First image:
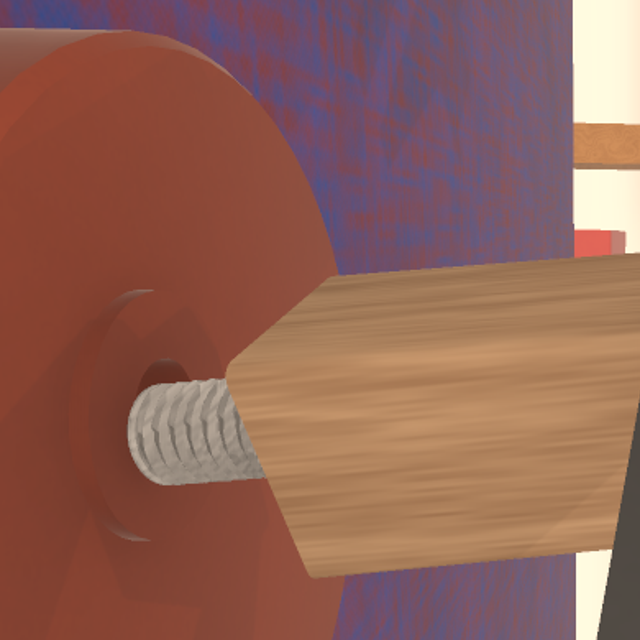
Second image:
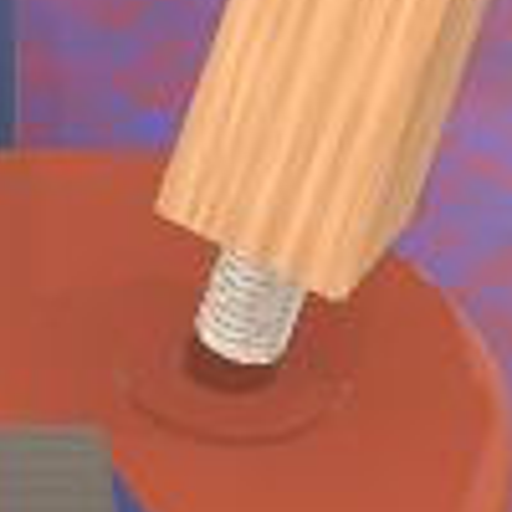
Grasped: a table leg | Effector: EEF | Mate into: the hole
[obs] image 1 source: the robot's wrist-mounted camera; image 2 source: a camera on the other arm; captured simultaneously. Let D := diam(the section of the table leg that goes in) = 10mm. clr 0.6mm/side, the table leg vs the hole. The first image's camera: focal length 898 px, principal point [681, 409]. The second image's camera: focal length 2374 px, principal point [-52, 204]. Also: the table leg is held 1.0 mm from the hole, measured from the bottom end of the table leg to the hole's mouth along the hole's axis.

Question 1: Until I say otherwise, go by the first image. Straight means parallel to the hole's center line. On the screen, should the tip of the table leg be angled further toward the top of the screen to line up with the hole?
Yes
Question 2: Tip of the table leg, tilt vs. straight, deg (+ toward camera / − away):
-10°
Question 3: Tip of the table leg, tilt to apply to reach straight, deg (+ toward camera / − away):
10°
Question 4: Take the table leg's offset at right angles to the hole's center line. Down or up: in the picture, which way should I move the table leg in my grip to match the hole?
up
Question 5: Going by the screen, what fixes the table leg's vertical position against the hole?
Bring it higher
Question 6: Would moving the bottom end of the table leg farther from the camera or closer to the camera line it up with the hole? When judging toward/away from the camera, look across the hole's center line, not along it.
Farther
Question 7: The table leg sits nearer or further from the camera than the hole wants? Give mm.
Nearer, 2.4 mm.
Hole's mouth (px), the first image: [166, 415]
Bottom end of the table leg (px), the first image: [163, 434]
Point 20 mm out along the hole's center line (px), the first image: [372, 417]
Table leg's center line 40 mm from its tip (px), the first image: [570, 399]
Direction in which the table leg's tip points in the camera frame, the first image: [-0.99, 0.08, 0.14]
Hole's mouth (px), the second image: [230, 360]
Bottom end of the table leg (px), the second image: [240, 336]
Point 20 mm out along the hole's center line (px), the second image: [247, 205]
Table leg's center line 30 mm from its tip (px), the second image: [323, 103]
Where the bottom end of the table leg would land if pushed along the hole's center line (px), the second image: [239, 343]
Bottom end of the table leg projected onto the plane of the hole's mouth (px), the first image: [152, 434]
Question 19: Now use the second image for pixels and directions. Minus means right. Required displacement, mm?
0.7 mm
